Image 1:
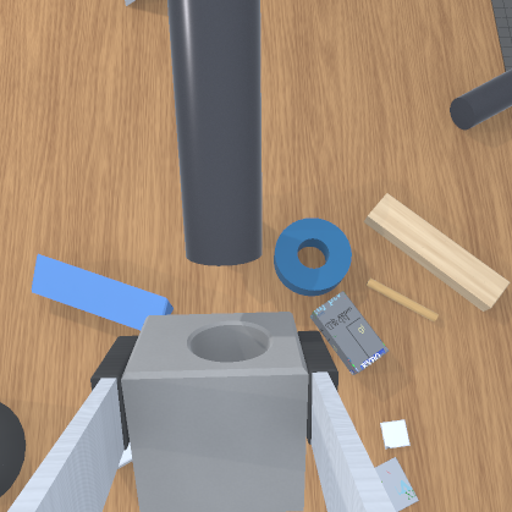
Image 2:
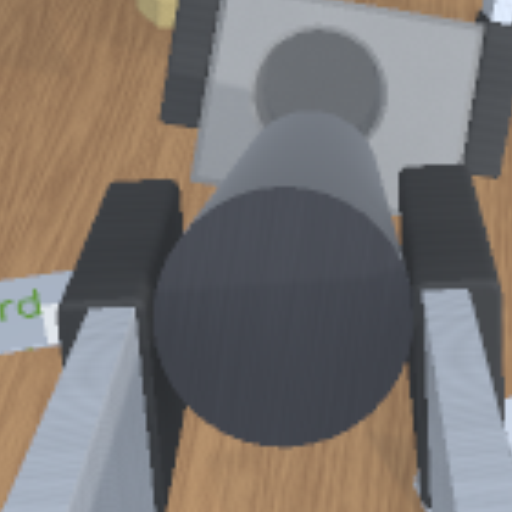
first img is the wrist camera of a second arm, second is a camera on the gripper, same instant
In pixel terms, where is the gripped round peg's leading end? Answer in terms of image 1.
(224, 253)
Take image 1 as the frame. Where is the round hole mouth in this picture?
(230, 339)
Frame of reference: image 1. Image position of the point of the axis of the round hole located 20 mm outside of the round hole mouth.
(227, 279)
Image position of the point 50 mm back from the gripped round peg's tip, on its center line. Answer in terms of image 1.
(217, 82)
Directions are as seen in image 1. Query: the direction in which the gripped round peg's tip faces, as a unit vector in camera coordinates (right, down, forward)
[0.02, 0.92, 0.38]
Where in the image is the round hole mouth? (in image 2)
(318, 93)
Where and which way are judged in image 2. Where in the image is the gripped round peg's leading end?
(309, 180)
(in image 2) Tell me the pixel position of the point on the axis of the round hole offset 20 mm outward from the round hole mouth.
(316, 99)
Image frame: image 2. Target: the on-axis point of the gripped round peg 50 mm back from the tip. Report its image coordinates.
(302, 218)
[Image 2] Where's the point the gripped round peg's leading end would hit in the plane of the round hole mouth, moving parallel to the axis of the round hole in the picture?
(312, 166)
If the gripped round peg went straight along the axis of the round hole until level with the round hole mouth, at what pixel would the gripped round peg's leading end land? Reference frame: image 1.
(226, 320)
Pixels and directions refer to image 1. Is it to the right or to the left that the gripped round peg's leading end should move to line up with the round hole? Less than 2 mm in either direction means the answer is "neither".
neither
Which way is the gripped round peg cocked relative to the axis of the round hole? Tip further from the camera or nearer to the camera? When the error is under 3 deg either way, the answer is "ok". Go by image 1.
ok
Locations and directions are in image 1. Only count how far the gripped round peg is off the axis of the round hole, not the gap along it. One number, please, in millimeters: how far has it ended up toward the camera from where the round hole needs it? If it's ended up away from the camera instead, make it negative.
-14.2 mm
